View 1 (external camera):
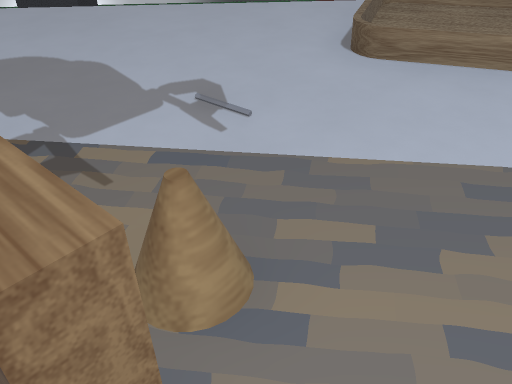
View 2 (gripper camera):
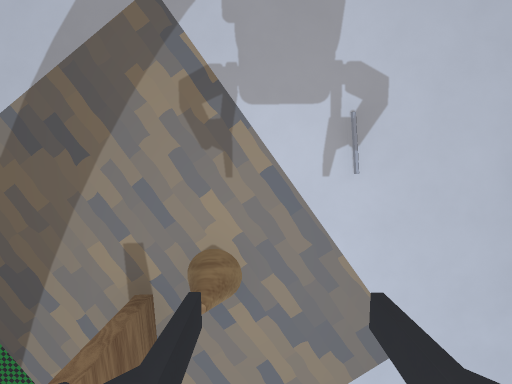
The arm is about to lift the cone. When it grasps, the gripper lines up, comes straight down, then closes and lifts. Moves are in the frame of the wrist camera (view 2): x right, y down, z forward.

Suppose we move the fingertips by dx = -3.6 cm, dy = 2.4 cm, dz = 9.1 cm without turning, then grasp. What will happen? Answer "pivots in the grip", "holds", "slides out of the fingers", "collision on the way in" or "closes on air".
holds
